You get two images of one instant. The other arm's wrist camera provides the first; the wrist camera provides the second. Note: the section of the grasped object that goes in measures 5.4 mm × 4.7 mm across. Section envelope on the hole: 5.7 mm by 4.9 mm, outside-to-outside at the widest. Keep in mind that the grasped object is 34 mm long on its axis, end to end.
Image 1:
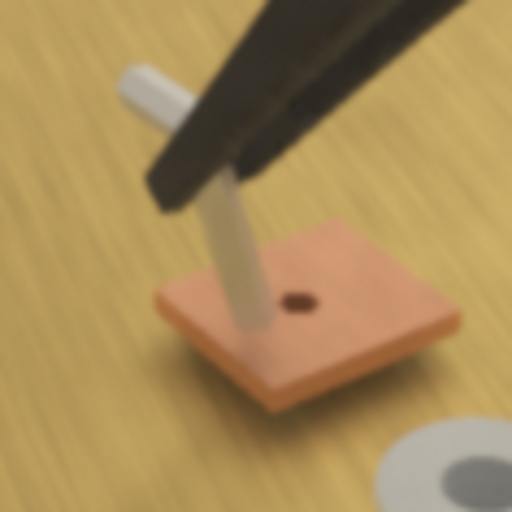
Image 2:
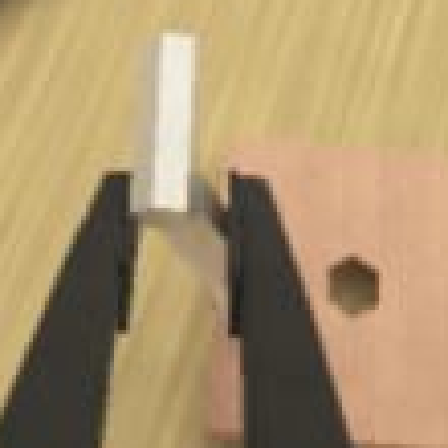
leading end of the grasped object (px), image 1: [256, 321]
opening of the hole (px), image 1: [298, 303]
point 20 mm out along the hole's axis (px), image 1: [303, 161]
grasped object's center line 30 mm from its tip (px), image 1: [195, 133]
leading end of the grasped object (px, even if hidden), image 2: [261, 305]
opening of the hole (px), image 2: [353, 286]
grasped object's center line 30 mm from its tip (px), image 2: [168, 187]
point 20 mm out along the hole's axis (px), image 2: [374, 210]
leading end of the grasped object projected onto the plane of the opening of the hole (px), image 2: [260, 314]
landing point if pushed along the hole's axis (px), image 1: [256, 338]

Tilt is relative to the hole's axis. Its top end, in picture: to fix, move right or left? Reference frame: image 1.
right

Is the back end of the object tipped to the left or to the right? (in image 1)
left

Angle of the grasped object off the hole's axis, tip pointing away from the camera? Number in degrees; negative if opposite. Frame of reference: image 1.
11

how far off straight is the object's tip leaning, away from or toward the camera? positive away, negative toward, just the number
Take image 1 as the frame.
+11°

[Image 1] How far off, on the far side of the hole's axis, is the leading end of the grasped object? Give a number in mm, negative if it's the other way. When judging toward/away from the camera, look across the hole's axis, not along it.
-8

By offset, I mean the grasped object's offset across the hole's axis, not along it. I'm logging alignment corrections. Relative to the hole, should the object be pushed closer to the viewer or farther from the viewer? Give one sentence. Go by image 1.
It should be pushed farther from the viewer.

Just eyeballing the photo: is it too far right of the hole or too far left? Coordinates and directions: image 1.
It's too far left.
